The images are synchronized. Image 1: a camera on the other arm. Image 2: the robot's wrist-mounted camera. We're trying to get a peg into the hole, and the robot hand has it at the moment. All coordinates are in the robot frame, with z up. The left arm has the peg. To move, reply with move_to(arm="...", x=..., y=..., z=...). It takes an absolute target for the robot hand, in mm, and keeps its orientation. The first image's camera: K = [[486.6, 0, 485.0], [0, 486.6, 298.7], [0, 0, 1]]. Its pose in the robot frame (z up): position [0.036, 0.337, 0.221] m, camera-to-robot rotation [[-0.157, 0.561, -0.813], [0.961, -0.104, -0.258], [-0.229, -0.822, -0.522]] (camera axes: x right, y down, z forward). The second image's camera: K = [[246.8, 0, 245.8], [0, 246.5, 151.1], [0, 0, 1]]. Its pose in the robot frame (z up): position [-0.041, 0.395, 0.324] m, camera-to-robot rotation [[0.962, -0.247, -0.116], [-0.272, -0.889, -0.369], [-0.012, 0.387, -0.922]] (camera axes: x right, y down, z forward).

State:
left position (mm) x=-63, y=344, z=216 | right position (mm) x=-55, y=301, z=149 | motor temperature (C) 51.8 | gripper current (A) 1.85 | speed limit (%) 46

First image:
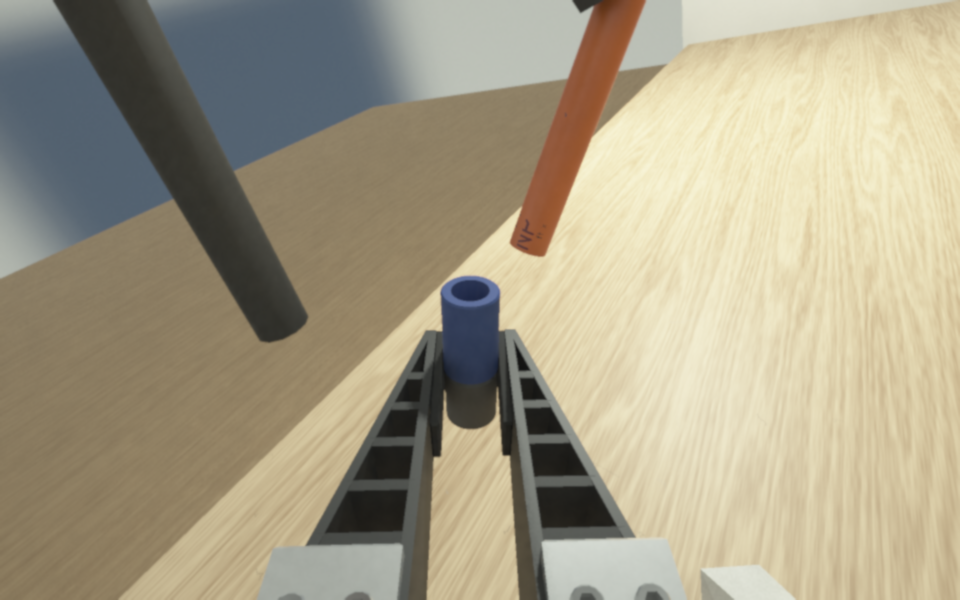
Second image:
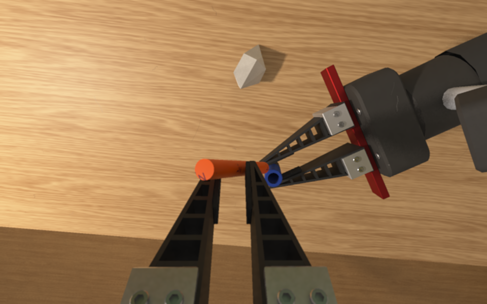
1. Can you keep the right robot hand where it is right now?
move_to(arm="right", x=-55, y=301, z=149)
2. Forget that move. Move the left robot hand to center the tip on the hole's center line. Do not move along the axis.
move_to(arm="left", x=-58, y=333, z=219)
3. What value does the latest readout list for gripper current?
1.85 A
